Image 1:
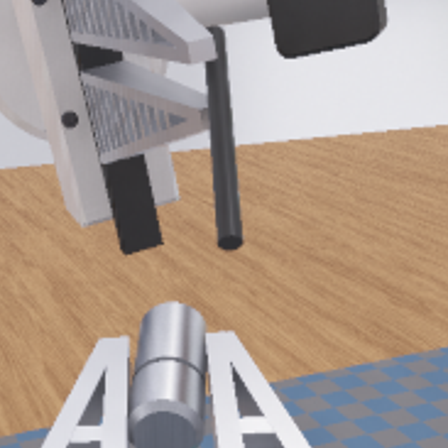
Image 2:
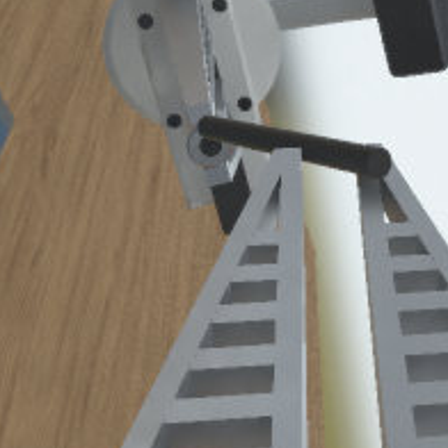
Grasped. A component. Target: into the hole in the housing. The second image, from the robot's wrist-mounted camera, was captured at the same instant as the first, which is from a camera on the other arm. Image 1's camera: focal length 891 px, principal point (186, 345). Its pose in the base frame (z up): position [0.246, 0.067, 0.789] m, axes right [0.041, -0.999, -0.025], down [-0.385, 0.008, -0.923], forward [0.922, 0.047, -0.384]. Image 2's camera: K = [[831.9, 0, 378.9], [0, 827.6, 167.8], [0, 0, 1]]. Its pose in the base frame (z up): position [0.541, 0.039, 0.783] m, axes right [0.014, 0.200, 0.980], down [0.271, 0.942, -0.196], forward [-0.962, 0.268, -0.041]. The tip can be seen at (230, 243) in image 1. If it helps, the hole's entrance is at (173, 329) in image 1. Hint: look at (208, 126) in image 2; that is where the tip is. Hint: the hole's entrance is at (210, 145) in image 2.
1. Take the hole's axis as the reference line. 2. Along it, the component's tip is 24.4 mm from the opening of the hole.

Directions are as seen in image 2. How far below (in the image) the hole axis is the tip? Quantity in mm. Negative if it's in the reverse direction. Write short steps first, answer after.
Tip at (208, 126), hole at (210, 145)
Gap along the axis ≈ 24.4 mm
Pushed straight in, it lands at (205, 106)
Its miss has a component of 39.6 px up in the image
Scale that way ≈ 4.61 px/mm
Offset = 39.6 / 4.61 = 8.6 mm
So: -8.6
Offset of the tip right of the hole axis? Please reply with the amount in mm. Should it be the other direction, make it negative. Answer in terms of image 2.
-0.6
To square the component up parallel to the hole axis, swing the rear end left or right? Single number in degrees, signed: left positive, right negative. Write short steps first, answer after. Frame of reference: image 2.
Tip at (208, 126)
30 mm back along its center line: (300, 146)
If it were straight, that would be at (212, 162)
The difference has a component of 89.9 px right
At about 6.59 px/mm, that's 89.9 / 6.59 = 13.6 mm
Its rear end leans asin(13.6 / 30) = 27° that way, so its tip points left
So: +27
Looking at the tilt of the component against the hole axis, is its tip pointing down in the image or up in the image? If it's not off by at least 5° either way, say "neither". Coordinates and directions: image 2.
neither
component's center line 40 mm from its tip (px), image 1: (216, 70)
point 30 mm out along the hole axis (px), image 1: (181, 234)
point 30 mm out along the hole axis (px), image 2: (214, 178)
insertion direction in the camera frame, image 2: [-0.22, -0.22, 0.95]
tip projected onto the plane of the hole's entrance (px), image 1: (231, 322)
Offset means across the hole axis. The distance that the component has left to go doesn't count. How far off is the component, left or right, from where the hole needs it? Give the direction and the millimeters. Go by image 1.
8.5 mm right
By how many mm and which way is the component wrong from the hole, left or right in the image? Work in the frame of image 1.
8.5 mm right
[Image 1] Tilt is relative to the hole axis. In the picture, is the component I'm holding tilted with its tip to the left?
No
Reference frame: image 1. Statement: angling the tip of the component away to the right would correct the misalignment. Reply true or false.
false
